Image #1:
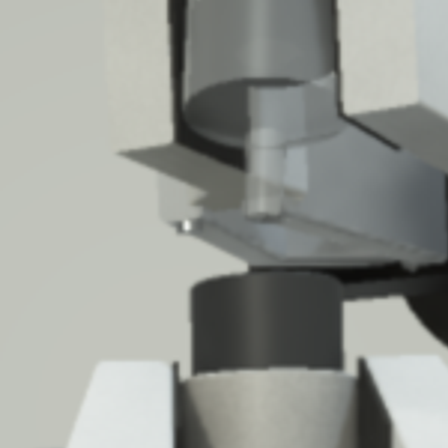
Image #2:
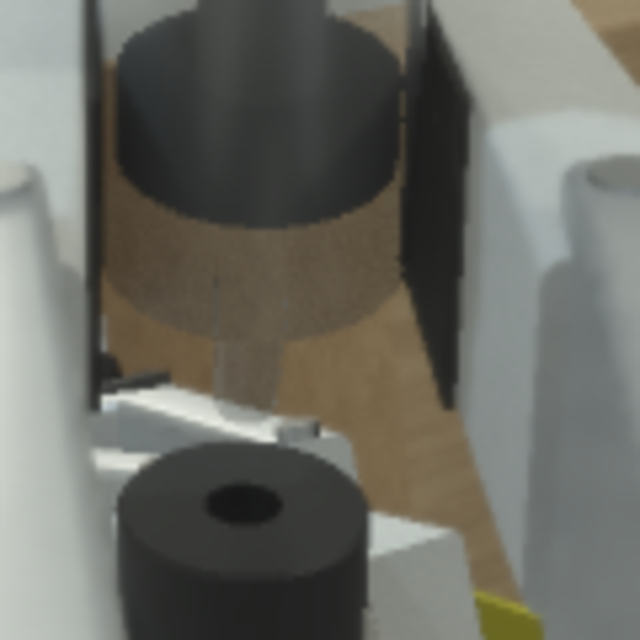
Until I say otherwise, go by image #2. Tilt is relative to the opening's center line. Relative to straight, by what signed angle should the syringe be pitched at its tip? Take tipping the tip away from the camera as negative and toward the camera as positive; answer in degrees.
+8°

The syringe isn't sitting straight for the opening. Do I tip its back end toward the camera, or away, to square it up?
Away
